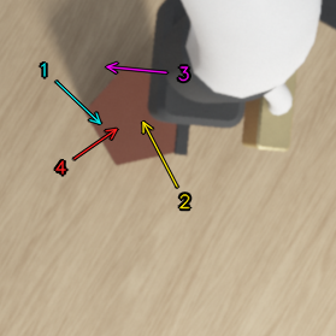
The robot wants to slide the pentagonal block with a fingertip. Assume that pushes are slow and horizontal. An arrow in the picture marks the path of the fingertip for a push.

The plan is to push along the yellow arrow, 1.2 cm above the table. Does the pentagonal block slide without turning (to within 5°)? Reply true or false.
false
